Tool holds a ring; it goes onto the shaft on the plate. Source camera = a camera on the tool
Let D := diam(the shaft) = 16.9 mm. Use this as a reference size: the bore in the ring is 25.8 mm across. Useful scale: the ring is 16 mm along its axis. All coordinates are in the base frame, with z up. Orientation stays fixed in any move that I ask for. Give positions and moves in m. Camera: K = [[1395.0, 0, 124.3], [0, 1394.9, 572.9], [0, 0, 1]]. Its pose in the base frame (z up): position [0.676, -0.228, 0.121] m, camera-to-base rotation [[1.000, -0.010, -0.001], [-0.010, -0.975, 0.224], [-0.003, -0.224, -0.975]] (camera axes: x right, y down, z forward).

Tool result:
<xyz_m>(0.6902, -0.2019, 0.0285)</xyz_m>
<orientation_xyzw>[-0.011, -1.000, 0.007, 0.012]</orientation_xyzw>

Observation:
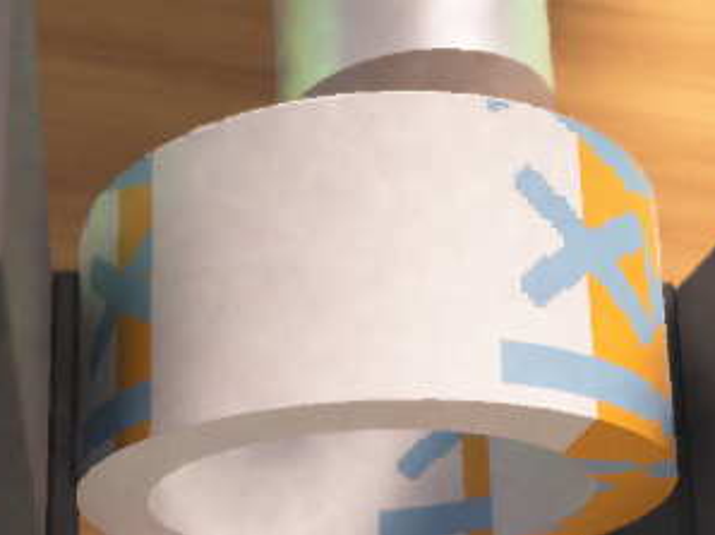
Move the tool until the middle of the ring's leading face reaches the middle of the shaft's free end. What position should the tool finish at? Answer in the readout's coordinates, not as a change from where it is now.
(0.6940, -0.1939, 0.0288)
